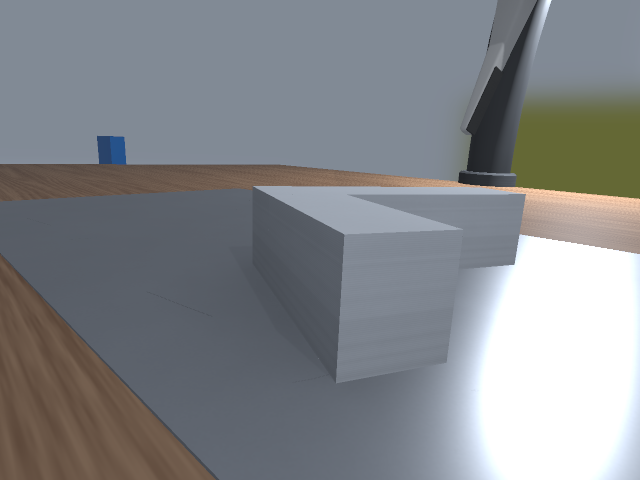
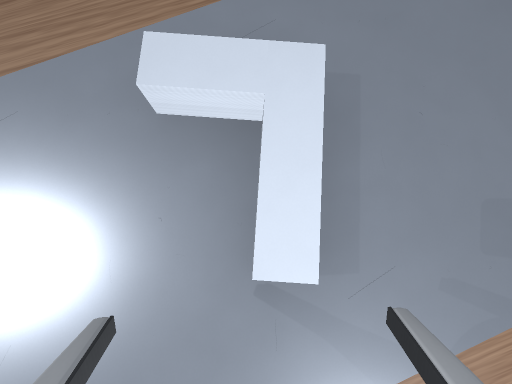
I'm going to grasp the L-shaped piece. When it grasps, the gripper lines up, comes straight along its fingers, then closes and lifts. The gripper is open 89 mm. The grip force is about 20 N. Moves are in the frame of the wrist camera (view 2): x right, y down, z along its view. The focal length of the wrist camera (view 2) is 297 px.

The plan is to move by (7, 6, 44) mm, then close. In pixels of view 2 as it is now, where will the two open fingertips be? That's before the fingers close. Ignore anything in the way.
(174, 294) and (361, 288)

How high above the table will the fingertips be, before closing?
15 mm

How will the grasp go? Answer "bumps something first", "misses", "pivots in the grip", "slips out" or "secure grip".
misses
